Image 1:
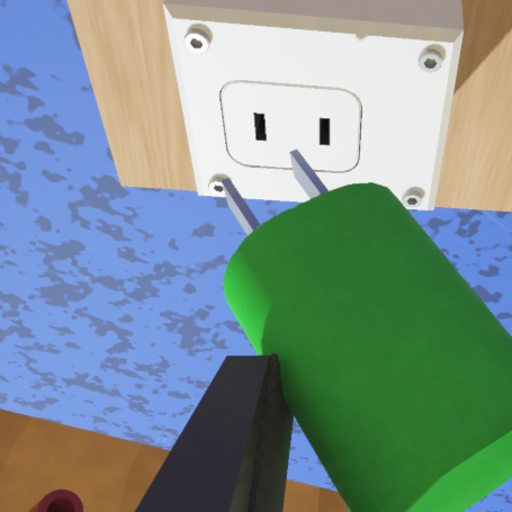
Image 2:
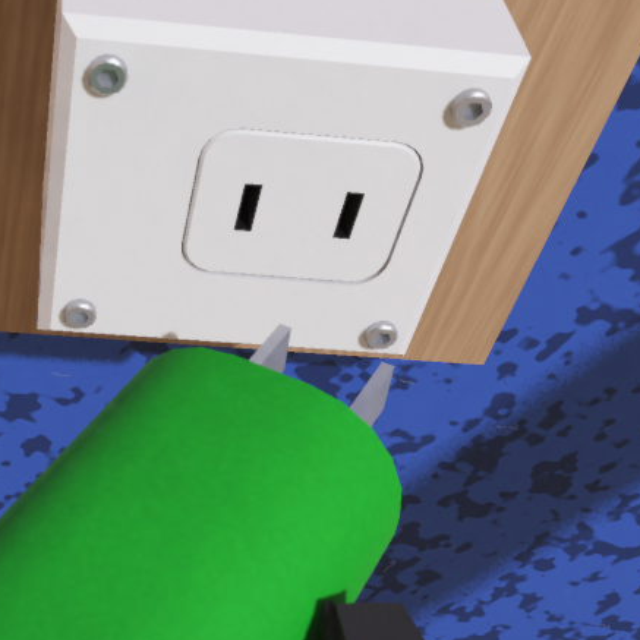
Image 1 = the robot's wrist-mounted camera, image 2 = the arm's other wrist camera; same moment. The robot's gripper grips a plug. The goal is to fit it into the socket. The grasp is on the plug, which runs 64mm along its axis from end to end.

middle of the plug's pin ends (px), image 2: x=332, y=364
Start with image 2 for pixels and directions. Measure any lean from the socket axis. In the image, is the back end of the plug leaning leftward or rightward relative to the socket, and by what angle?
Leftward, 29.4°
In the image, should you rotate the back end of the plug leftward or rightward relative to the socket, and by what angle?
Rightward, 29.4°
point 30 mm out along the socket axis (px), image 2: x=333, y=385
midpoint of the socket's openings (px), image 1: x=292, y=129
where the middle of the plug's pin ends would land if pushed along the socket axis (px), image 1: x=275, y=103
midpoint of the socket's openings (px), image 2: x=298, y=212
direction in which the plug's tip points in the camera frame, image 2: [0.53, -0.59, 0.62]
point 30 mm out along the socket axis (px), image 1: x=274, y=241
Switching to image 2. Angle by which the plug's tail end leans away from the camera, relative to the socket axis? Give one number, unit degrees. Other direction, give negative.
-15.7
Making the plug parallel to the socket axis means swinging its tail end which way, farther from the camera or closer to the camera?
farther
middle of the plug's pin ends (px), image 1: x=261, y=175
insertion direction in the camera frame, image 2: [-0.01, -0.76, 0.65]
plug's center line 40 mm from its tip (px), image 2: x=161, y=590
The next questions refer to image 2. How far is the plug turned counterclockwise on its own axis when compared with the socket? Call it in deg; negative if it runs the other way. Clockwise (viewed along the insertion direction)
6.2
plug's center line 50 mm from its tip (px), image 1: x=418, y=399
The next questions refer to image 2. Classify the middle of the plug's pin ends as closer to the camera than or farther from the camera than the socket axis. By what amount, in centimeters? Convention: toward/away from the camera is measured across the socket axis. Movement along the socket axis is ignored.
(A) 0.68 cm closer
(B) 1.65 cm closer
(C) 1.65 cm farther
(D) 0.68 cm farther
D
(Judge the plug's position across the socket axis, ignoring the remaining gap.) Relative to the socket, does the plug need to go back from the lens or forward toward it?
Forward toward the lens, 6.8 mm.
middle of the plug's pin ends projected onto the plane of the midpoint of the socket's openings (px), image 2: x=310, y=252
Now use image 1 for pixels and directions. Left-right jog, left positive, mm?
-4.0 mm
